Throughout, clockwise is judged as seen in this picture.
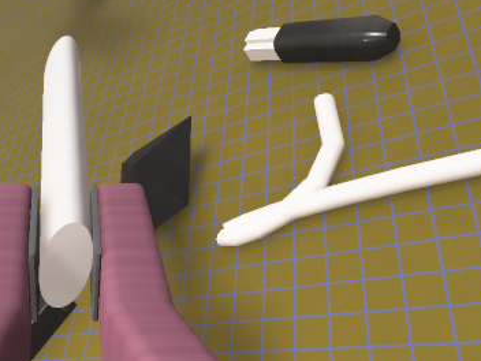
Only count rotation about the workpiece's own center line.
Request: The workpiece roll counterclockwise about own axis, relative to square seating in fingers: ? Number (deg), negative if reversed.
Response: -8
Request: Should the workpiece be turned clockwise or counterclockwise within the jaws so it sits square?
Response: counterclockwise
